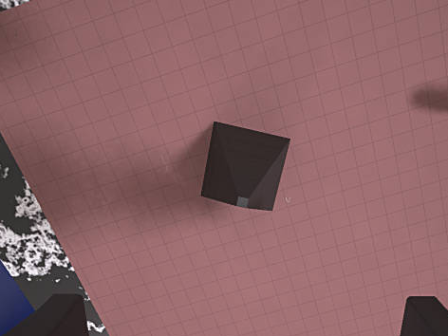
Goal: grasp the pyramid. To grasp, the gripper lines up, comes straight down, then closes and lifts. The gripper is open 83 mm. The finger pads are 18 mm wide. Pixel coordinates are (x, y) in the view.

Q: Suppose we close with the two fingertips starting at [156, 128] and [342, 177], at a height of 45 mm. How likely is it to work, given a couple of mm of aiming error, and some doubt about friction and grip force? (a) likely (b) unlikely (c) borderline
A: c
